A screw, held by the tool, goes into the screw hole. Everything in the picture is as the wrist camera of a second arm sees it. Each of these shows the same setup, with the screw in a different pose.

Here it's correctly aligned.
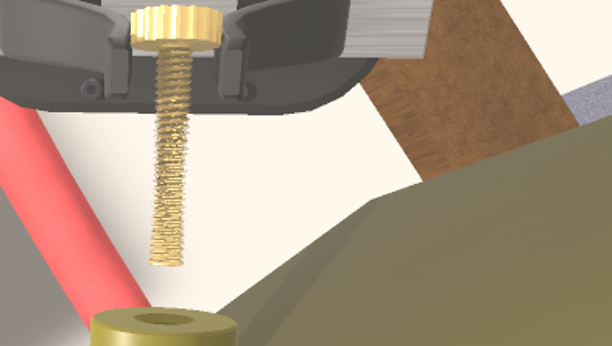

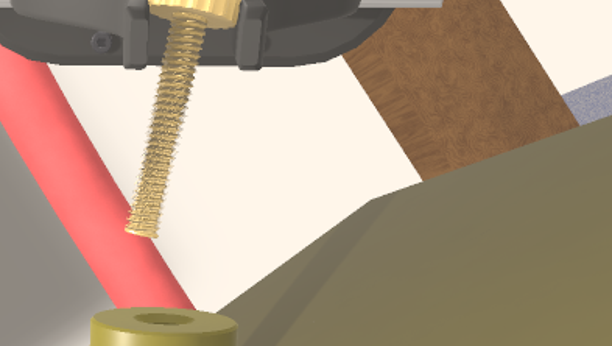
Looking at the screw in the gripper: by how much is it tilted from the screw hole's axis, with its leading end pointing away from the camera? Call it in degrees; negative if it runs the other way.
1
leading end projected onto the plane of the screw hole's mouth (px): (138,318)

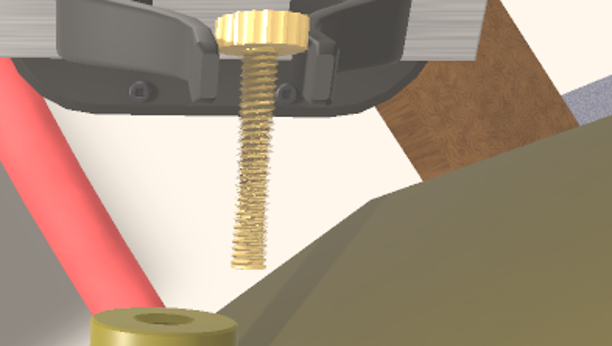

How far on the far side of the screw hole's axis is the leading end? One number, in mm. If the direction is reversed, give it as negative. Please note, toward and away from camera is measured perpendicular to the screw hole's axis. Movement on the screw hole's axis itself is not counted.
2.3

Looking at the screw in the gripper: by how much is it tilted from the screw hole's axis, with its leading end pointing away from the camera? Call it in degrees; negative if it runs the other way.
0
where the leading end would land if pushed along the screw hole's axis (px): (245,320)
